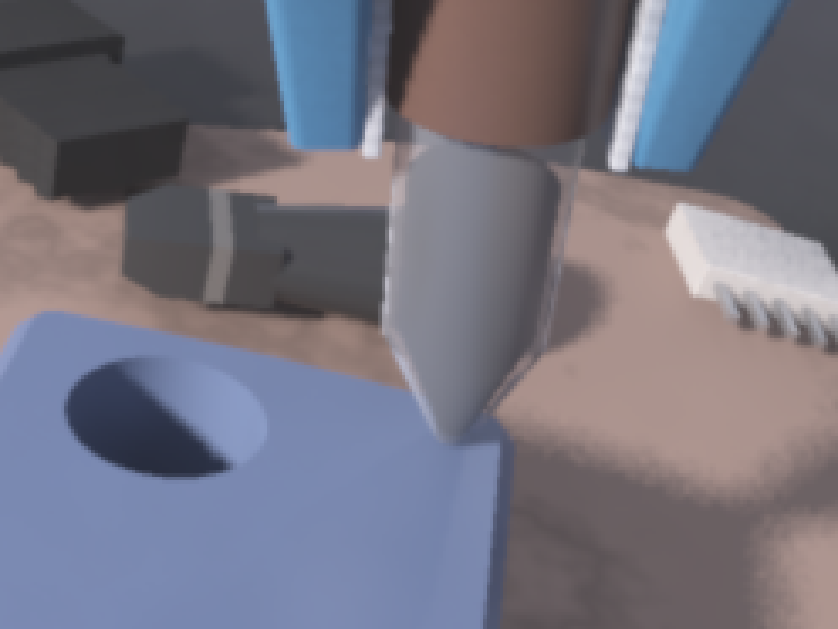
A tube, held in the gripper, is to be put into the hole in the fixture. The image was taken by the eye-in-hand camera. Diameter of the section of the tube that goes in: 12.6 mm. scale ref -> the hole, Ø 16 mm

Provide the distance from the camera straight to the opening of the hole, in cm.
11.4 cm

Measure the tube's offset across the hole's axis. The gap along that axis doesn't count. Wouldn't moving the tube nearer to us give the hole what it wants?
Yes

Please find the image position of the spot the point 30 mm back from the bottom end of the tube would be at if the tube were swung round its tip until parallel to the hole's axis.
(568, 119)

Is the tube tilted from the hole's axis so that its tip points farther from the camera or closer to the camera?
Farther

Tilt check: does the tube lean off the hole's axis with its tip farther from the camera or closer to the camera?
Farther

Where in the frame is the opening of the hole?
(166, 414)

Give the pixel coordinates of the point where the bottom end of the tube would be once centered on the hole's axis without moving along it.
(167, 410)

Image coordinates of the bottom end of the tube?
(452, 432)

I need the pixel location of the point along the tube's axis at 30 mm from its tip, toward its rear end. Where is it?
(490, 126)

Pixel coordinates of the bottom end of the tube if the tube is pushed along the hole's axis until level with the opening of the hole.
(450, 436)

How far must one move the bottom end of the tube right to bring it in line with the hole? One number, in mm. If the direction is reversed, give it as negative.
-22.5
